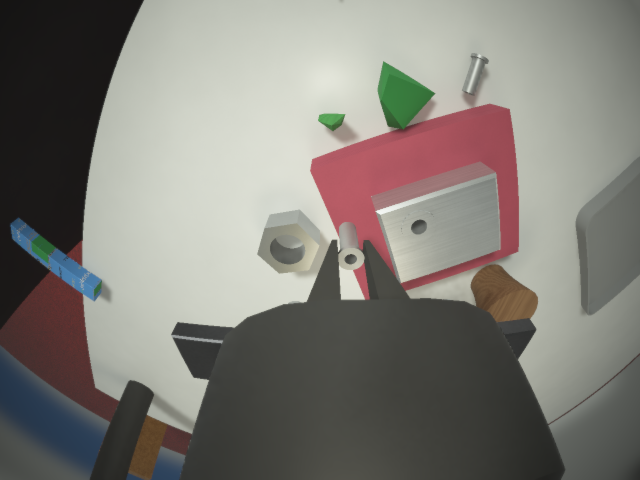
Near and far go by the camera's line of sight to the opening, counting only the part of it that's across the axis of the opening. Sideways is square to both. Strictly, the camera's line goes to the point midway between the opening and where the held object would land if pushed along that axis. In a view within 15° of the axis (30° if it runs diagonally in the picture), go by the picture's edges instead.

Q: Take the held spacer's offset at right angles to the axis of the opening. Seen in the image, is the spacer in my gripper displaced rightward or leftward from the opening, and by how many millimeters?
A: Leftward, 36.7 mm
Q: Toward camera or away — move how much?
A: 16.8 mm away from the camera.
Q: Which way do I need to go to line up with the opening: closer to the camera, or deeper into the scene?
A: Deeper into the scene.
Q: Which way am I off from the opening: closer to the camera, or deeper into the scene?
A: Closer to the camera.
